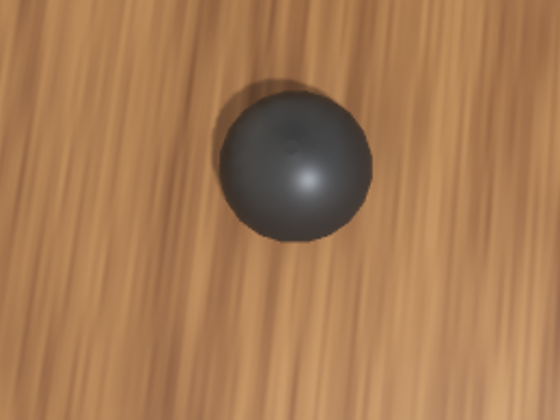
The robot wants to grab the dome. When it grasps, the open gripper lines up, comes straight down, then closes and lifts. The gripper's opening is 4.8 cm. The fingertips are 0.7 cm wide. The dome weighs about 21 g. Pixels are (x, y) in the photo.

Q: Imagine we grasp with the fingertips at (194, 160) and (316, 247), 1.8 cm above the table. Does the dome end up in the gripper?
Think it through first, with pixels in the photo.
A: Way in: clear.
The fingers overlap it by 0.2 cm from their tips.
They meet a corner or a slope.
That's too steep for friction to hold.
Answer: No
